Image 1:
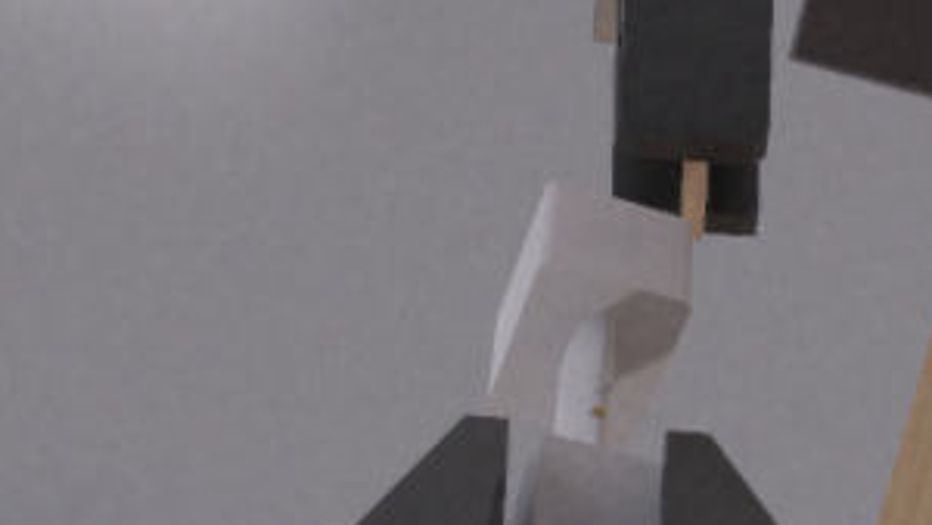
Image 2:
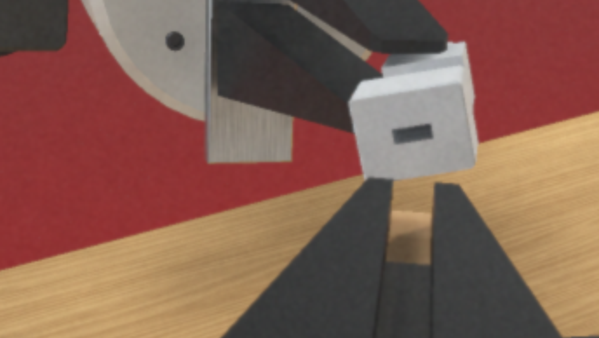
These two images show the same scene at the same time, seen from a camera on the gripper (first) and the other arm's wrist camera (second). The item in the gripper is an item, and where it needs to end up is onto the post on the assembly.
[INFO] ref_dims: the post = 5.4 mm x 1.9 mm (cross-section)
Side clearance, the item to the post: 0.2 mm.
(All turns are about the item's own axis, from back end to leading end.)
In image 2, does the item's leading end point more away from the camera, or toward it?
Toward

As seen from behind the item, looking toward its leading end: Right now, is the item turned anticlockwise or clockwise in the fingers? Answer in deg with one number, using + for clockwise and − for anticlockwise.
+15

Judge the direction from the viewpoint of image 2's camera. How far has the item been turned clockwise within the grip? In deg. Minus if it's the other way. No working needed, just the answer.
-15

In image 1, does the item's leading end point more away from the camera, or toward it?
Away
